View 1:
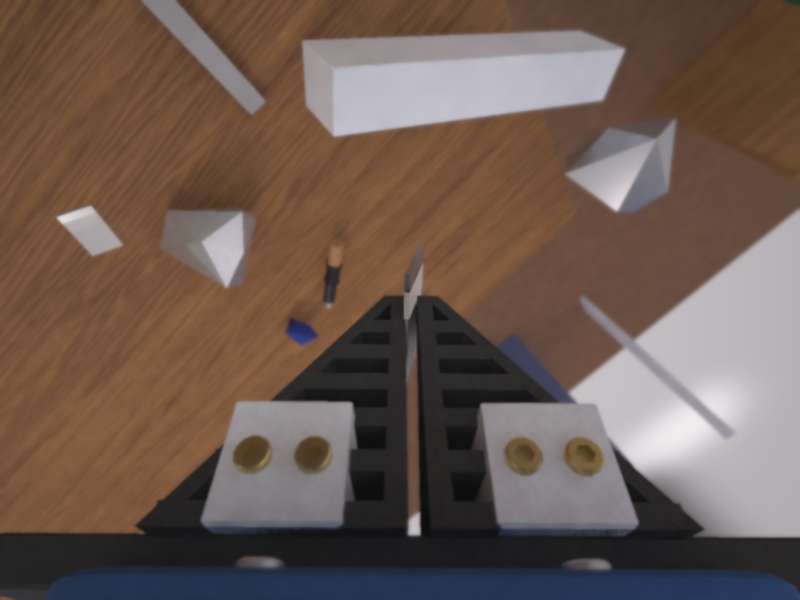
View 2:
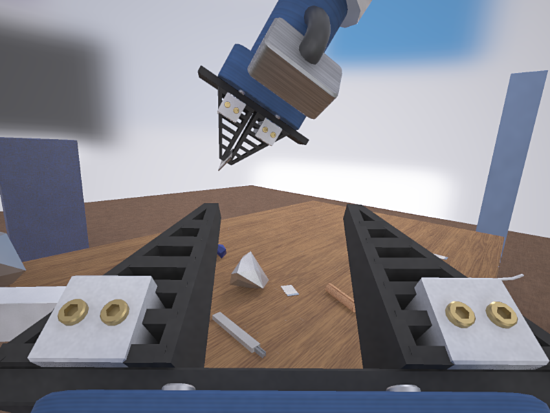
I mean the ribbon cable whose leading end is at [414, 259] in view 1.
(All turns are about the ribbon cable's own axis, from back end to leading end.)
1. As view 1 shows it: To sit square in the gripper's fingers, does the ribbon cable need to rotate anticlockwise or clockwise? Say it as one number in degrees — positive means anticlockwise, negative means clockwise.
12
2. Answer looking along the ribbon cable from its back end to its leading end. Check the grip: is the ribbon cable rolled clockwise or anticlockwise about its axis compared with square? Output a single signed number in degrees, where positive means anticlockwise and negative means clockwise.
12
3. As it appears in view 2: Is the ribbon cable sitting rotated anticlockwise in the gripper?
No
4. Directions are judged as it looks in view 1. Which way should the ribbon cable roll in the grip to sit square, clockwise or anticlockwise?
Anticlockwise
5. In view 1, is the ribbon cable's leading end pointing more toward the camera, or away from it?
Toward
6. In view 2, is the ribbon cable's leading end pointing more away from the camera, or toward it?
Toward
